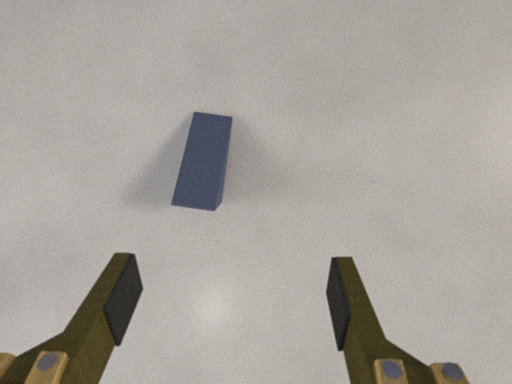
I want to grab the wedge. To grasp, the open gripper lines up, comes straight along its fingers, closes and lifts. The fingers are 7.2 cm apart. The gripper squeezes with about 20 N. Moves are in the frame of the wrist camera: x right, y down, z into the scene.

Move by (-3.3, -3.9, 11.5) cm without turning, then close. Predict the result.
It's held firmly, and lifts cleanly.

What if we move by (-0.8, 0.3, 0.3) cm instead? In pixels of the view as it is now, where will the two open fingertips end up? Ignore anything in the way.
(122, 277) and (307, 281)

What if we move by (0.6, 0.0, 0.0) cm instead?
(155, 271) and (344, 274)

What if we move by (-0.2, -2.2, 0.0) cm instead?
(135, 212) and (323, 215)

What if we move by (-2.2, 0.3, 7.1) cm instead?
(143, 247) and (264, 250)

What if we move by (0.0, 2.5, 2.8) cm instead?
(160, 310) and (315, 314)

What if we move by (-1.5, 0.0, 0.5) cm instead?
(107, 268) and (288, 271)

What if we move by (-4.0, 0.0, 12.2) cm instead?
(142, 232) and (238, 234)

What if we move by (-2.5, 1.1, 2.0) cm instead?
(100, 284) and (262, 287)
